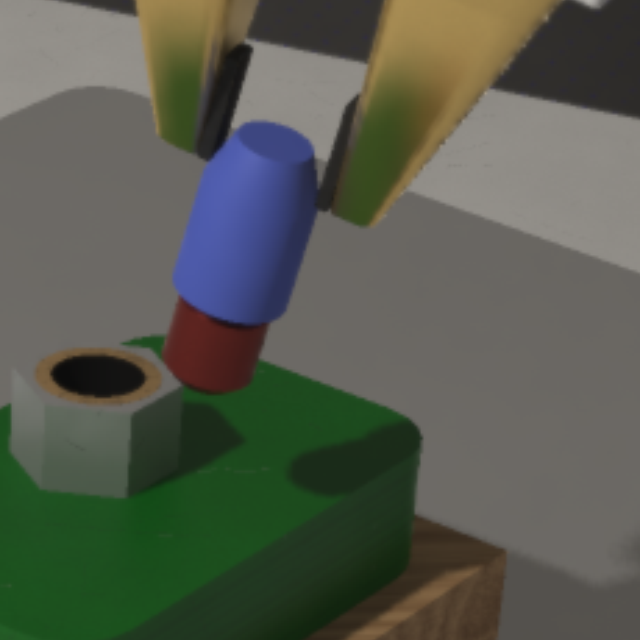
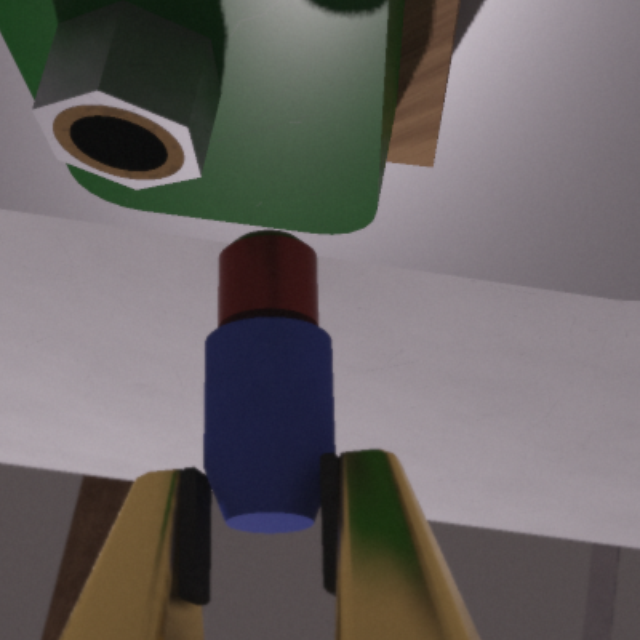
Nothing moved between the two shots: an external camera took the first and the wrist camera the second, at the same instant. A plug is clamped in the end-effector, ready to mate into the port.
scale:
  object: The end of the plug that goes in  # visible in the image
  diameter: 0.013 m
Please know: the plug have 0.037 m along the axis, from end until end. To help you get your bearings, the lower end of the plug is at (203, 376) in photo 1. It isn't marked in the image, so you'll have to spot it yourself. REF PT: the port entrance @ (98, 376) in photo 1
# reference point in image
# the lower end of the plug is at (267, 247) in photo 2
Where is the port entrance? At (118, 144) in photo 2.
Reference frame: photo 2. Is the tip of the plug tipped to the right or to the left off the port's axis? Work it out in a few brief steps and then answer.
Tip at (267, 247)
30 mm back along its center line: (269, 464)
If it were straight, that would be at (220, 463)
The difference has a component of 45.7 px to the right
At about 8.1 px/mm, that's 45.7 / 8.1 = 5.6 mm
Its rear end leans asin(5.6 / 30) = 11° that way, so its tip points to the left
Answer: Left

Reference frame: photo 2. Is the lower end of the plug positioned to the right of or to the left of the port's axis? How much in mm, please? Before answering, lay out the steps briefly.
Tip at (267, 247), port at (118, 144)
Gap along the axis ≈ 9.4 mm
Pushed straight in, it lands at (281, 184)
Its miss has a component of 167.3 px to the right
Scale that way ≈ 7.44 px/mm
Offset = 167.3 / 7.44 = 22.5 mm
Answer: 22.5 mm right

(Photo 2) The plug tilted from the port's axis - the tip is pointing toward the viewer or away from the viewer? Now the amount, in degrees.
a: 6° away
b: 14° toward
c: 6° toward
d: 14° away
a
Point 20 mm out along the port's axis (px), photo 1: (105, 247)
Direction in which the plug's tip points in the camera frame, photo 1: [-0.24, 0.77, 0.59]
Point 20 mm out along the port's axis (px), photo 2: (81, 279)
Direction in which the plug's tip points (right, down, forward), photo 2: [0.02, -0.93, 0.36]
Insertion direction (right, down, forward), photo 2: [0.22, -0.94, 0.28]
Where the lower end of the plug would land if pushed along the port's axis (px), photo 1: (199, 437)
